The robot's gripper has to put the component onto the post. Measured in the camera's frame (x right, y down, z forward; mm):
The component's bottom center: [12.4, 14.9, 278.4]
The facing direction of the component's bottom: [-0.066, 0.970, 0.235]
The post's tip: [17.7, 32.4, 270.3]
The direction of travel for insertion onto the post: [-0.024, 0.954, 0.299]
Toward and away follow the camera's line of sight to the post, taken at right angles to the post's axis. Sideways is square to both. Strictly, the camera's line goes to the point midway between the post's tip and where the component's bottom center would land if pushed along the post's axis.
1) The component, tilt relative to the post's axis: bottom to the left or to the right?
Left
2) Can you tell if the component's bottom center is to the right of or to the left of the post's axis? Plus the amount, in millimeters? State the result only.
Left, 6.6 mm
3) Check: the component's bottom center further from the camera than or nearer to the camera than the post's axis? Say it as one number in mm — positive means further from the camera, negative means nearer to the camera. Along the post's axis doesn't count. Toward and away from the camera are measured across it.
12.6
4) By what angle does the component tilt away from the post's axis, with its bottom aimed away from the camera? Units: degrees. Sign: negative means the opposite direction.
-4.0
